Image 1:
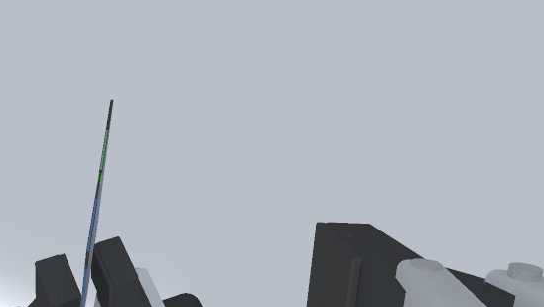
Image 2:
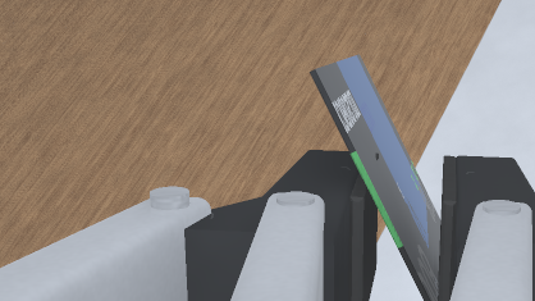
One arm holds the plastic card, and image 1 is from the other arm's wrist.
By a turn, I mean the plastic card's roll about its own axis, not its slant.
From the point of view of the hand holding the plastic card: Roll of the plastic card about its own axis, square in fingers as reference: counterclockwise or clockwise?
counterclockwise
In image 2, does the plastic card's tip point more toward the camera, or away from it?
away
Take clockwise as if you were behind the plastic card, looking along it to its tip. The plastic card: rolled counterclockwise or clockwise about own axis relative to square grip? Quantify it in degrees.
counterclockwise, 28°
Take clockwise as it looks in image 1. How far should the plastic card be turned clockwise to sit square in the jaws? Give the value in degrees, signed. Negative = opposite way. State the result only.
-28
